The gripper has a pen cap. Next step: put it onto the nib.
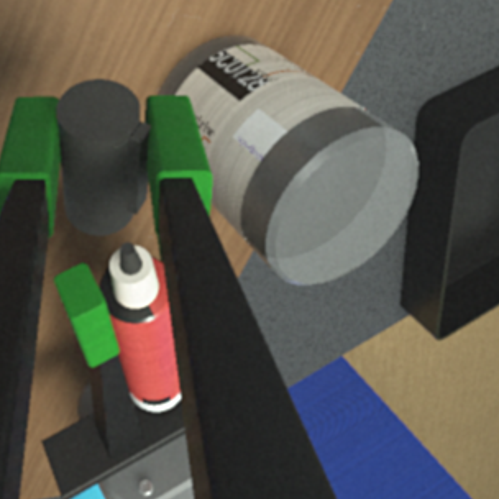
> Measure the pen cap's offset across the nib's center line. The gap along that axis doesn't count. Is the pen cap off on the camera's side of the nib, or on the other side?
the other side
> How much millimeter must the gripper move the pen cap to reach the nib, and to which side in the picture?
4 mm to the right
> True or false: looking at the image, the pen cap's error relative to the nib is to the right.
False
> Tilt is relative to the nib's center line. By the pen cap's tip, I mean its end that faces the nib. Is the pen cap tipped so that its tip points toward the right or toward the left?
Its tip points toward the left.
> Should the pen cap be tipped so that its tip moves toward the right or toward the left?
Its tip should move toward the right.
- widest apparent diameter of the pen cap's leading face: 71 px
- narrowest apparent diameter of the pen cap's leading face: 60 px
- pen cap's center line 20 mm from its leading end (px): [99, 149]
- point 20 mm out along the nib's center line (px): [117, 202]
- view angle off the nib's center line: 30°
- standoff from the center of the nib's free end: 19 mm
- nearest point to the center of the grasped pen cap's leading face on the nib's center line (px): [117, 204]
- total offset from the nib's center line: 4 mm
